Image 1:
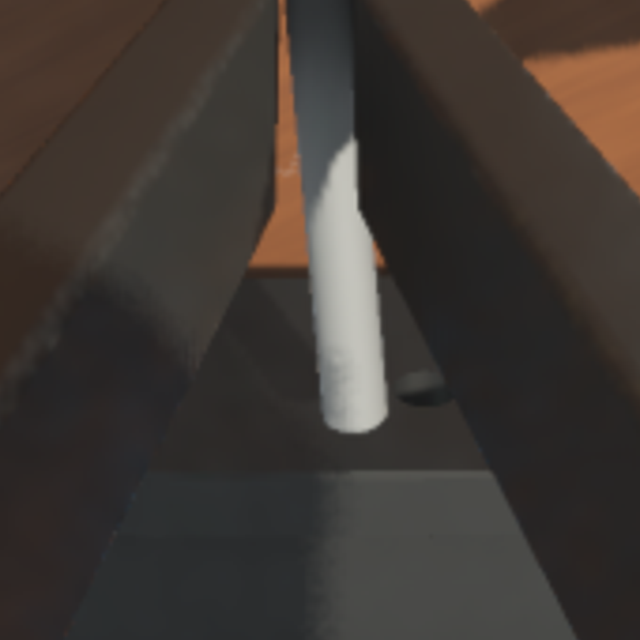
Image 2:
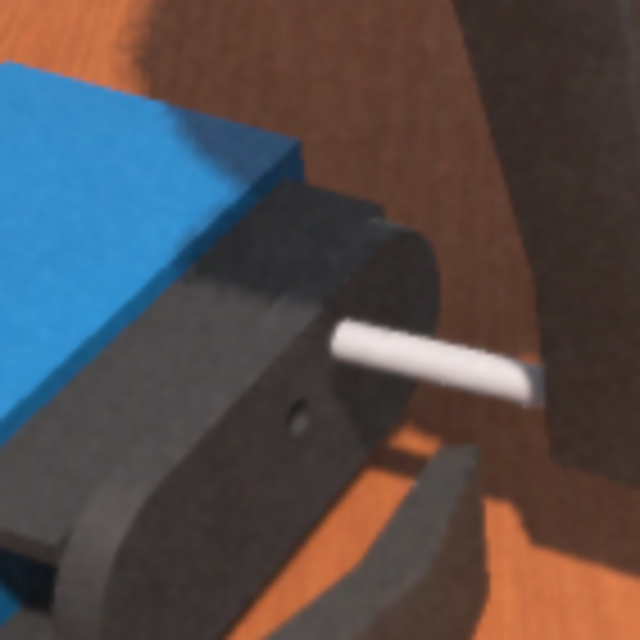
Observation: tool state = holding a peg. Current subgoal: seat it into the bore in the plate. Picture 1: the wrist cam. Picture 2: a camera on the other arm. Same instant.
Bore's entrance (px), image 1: [425, 389]
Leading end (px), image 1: [355, 416]
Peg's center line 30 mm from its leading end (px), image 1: [321, 38]
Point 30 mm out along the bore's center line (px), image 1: [427, 27]
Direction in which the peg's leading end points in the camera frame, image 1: [0.08, 0.94, 0.32]
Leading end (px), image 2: [340, 339]
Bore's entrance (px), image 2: [297, 418]
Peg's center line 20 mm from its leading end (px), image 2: [505, 379]
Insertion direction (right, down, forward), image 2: [-0.94, -0.26, 0.23]
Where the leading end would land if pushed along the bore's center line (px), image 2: [314, 332]
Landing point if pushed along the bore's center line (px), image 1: [355, 456]
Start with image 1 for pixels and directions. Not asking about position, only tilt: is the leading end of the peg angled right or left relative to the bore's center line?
Right
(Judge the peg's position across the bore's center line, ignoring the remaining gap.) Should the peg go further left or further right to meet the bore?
right
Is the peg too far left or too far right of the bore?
left
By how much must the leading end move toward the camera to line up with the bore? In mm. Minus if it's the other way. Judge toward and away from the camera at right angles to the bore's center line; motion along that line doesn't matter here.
-8.8
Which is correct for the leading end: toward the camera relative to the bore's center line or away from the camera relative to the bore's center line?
Toward
